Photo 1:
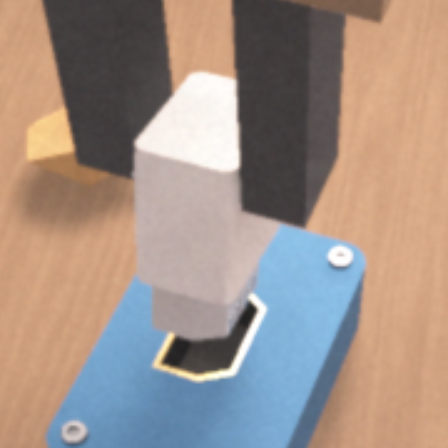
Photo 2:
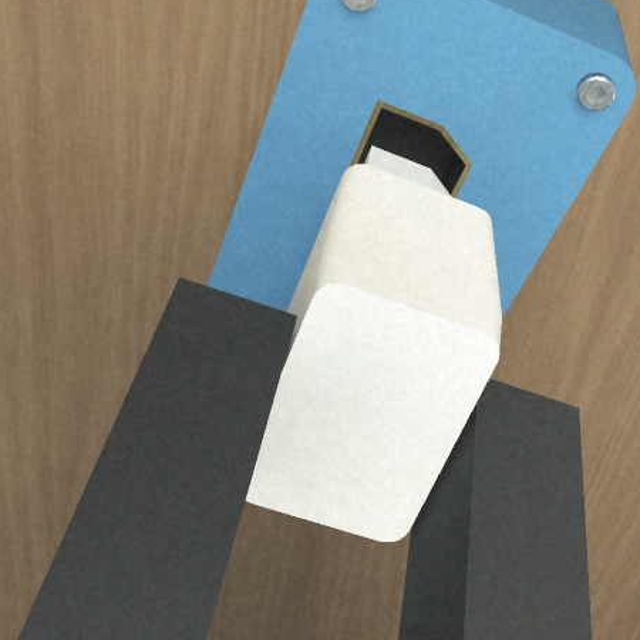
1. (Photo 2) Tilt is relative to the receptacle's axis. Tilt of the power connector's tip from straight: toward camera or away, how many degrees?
Away, 11°
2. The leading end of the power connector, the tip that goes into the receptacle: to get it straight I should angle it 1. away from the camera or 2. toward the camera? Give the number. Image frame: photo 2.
2
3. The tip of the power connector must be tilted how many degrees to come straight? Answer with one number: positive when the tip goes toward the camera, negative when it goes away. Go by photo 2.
+11°
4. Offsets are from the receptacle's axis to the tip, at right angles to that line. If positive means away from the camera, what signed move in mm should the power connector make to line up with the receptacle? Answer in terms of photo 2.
-1.0 mm
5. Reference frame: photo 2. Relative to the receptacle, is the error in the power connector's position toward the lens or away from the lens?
Away from the lens
